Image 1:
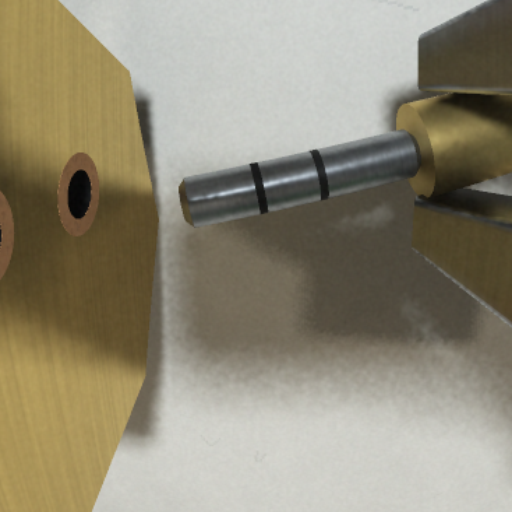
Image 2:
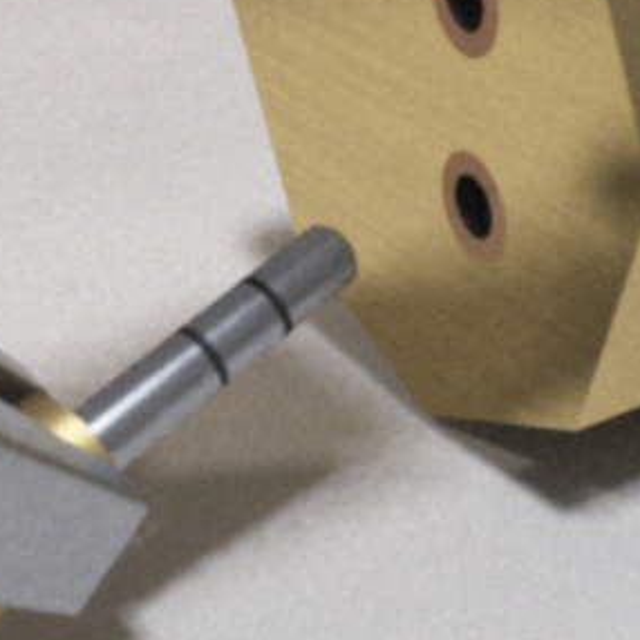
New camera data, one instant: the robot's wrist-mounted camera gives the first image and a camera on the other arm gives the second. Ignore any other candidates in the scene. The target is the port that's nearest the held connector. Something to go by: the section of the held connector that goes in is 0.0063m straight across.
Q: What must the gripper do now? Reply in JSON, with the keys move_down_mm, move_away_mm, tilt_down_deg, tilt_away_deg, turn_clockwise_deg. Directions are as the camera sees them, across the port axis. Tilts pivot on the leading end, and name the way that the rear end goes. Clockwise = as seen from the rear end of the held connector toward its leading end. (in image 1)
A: {"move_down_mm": 0.0, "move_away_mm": 0.0, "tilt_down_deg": 15, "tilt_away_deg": -12, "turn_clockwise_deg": 0}
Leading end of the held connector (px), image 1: [182, 203]
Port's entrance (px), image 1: [79, 194]
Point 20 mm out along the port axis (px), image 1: [227, 206]
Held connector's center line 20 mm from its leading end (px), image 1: [340, 169]
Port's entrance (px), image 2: [473, 206]
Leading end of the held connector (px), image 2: [339, 247]
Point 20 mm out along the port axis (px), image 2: [284, 264]
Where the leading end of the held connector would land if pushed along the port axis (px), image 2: [473, 206]
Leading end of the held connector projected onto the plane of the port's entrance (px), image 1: [79, 194]
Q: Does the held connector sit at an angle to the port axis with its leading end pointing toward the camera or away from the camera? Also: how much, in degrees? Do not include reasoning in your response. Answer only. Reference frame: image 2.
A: 3° away
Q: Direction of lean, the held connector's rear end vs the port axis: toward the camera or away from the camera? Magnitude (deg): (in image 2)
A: 3° toward
